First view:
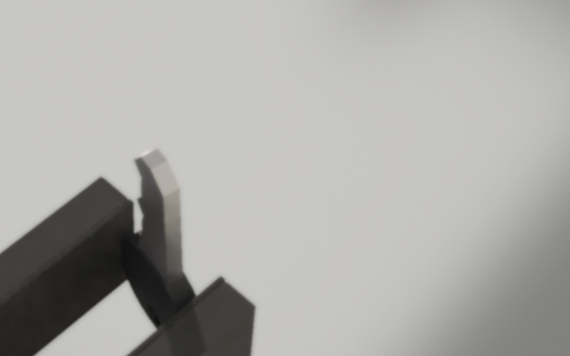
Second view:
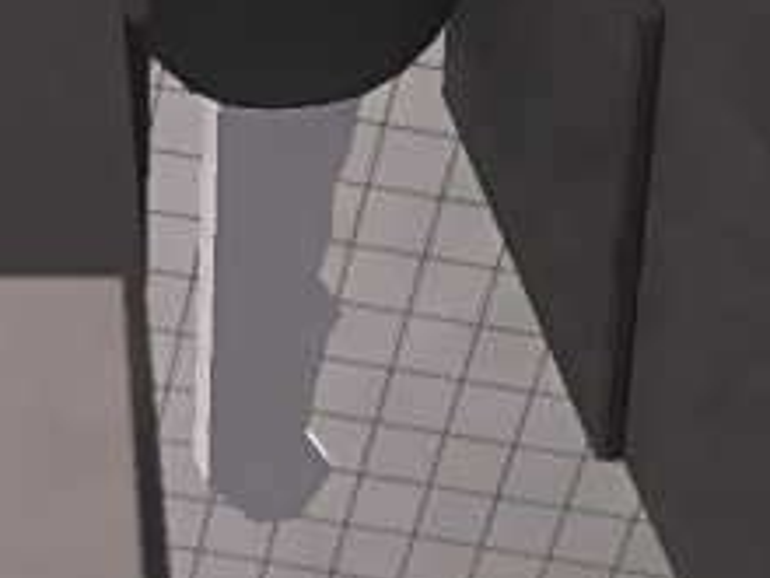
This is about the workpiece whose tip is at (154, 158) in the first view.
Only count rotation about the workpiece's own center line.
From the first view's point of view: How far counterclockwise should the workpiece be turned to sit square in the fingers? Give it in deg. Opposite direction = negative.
12

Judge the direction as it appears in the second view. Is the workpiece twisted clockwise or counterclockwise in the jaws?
Counterclockwise

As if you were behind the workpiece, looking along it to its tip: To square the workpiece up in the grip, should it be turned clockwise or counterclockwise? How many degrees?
Clockwise, 12 degrees
